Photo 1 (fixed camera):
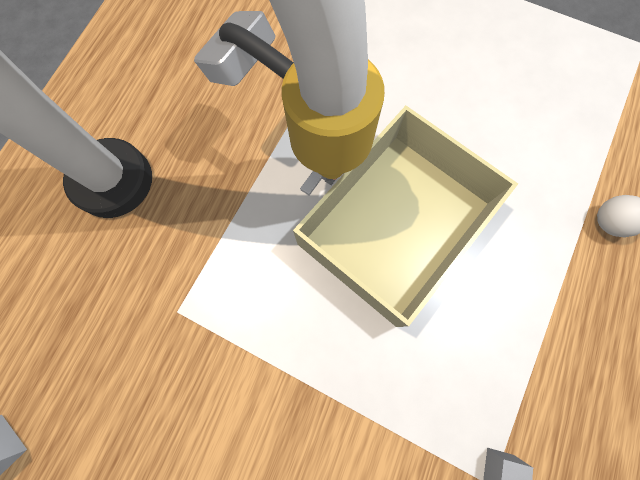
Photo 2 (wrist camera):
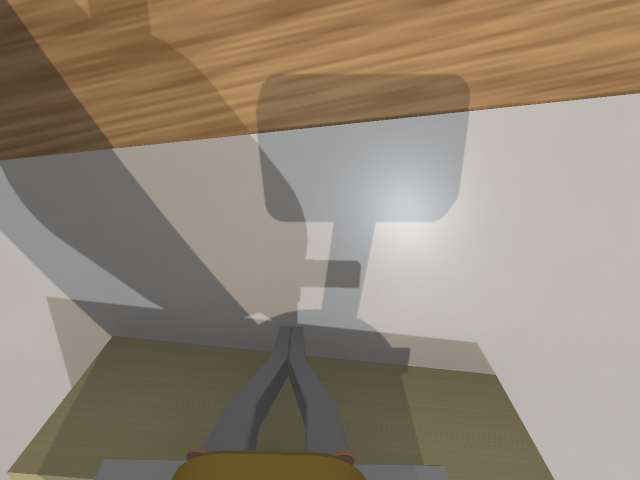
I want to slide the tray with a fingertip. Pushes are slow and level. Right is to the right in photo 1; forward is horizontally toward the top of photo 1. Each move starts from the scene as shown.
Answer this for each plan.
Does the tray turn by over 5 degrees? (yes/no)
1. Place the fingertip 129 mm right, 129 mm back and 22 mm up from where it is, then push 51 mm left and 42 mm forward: yes
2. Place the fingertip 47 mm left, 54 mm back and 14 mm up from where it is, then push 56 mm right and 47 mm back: yes
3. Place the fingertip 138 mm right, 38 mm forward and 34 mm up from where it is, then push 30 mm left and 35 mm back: no
